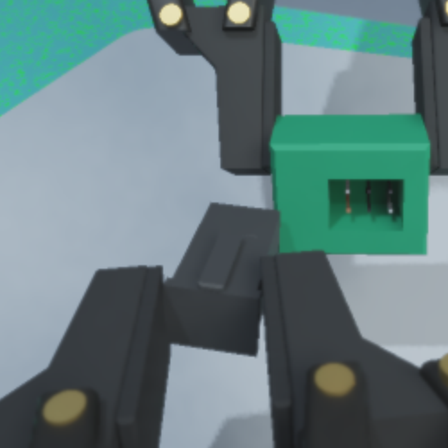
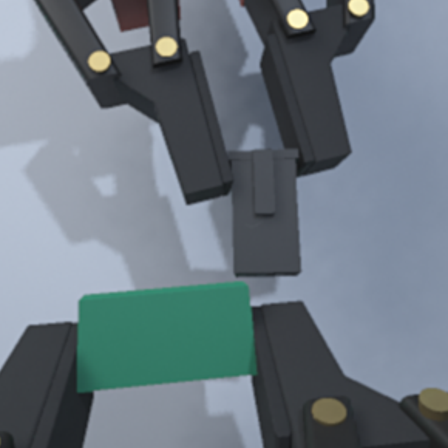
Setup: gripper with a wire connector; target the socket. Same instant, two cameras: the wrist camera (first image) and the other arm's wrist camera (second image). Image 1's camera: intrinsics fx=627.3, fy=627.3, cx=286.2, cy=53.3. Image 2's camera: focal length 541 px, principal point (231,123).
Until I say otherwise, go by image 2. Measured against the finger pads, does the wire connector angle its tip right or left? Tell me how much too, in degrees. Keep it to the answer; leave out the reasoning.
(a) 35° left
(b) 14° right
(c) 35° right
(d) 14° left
d
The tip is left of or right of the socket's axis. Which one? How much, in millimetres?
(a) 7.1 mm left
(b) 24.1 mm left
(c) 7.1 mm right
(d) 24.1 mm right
d
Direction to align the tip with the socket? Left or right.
Left
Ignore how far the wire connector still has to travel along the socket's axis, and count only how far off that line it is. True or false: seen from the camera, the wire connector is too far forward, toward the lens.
False
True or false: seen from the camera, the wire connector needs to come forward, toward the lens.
True
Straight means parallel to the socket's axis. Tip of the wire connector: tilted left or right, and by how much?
Left by 4°
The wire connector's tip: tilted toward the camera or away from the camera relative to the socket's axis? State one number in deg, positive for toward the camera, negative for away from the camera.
1
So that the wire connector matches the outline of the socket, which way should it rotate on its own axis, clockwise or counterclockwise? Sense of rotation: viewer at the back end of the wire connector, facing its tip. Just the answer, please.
Counterclockwise
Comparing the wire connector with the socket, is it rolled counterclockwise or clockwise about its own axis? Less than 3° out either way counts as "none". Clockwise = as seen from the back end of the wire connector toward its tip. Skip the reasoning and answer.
Clockwise
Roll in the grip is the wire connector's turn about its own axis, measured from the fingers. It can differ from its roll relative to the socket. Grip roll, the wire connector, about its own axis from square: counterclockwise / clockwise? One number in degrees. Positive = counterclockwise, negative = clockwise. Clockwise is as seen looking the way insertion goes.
-5
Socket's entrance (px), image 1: (365,205)
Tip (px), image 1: (245,229)
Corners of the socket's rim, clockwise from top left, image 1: (327,178), (403,179), (403,231), (329,230)
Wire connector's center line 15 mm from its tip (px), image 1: (227,275)
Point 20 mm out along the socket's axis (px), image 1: (370,266)
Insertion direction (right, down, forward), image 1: [0.08, -0.28, 0.96]
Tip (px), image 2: (267,275)
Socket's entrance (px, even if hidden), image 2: (152,291)
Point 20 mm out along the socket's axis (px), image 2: (149,194)
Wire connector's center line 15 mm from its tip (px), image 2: (264,206)
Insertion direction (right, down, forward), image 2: [0.08, 0.94, -0.32]
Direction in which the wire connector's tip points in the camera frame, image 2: [0.02, 0.94, -0.33]
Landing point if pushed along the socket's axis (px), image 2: (267,281)
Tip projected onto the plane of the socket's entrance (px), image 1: (246,225)
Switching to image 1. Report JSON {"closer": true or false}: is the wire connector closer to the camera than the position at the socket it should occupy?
{"closer": false}
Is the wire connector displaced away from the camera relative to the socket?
Yes
